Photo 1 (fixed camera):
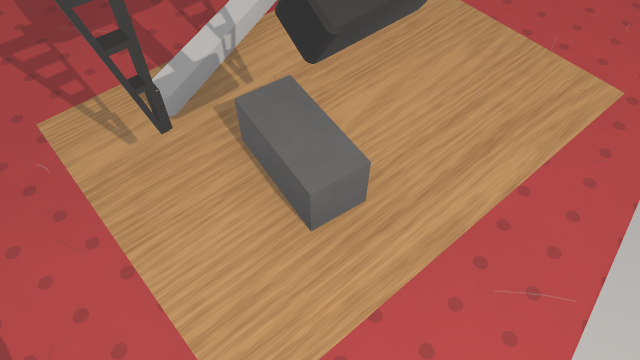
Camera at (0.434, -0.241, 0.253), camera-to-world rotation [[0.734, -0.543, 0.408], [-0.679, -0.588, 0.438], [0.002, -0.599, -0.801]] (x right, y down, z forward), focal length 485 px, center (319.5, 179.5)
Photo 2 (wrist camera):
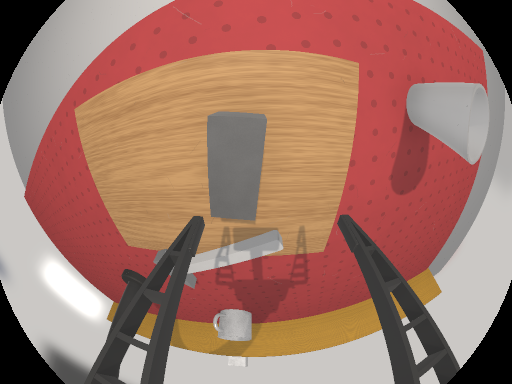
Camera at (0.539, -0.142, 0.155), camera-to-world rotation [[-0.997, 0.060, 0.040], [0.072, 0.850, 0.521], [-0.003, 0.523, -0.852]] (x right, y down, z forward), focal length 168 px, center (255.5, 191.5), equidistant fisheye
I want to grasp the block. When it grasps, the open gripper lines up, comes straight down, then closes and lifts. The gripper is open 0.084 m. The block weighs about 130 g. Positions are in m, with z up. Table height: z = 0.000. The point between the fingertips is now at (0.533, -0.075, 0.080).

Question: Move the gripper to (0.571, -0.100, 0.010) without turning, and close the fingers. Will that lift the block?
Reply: Yes.

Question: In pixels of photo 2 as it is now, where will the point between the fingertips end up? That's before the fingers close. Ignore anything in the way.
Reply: (224, 149)

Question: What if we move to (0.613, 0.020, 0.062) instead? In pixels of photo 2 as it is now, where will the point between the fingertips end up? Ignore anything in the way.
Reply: (200, 275)

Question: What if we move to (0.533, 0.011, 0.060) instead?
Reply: (272, 269)

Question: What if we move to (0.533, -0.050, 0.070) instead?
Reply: (272, 237)

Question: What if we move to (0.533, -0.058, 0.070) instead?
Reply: (272, 230)
